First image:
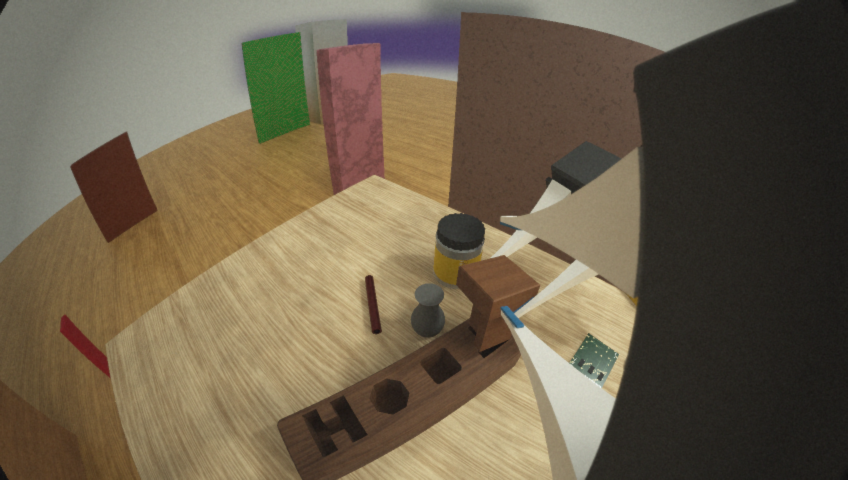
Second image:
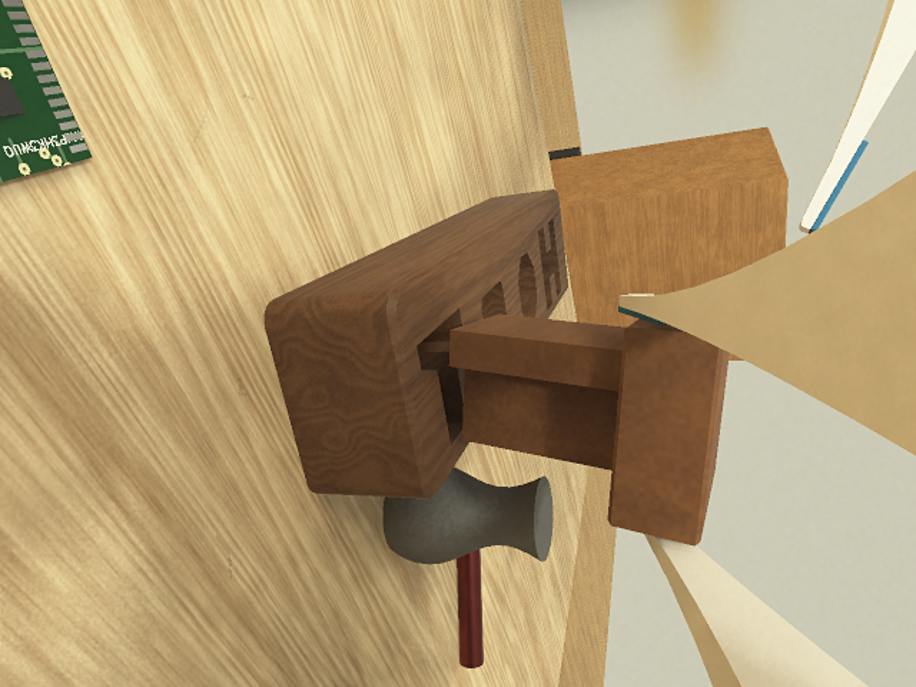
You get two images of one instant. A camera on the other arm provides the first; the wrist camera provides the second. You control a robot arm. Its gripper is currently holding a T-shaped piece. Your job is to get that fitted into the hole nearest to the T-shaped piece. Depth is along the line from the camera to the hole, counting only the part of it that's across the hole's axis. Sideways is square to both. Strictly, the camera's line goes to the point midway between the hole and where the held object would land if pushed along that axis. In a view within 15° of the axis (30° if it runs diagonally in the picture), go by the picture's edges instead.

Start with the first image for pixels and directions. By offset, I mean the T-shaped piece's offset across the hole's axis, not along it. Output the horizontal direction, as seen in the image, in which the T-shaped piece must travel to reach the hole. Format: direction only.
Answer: right
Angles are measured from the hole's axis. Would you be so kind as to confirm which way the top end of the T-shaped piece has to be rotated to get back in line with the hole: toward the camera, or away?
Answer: Toward
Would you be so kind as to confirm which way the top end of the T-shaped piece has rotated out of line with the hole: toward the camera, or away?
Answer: Away
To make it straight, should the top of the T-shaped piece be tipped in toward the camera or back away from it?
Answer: It should be tipped 10 degrees in toward the camera.
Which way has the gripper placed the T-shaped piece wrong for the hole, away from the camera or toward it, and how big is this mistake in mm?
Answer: Toward the camera, 1.7 mm.
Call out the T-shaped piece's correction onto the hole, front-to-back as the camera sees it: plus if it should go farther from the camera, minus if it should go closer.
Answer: +1.7 mm
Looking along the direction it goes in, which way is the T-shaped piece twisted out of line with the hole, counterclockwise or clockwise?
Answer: It's twisted 10° clockwise out of line.
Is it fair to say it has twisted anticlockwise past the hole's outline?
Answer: No
